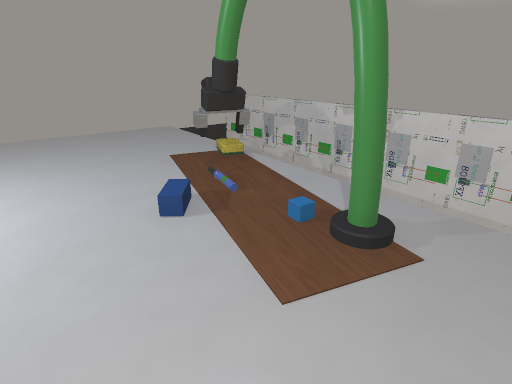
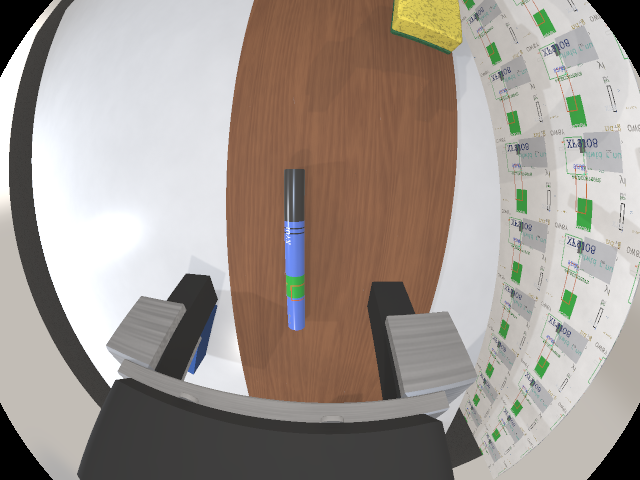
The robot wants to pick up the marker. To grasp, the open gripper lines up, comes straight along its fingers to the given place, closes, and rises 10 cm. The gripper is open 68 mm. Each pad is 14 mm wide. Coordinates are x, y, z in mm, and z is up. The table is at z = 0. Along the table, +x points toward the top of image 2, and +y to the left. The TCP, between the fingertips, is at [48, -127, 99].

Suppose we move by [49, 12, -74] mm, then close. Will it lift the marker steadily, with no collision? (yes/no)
no

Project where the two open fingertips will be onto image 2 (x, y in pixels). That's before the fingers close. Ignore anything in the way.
[240, 178] and [334, 177]

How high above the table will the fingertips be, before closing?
25 mm
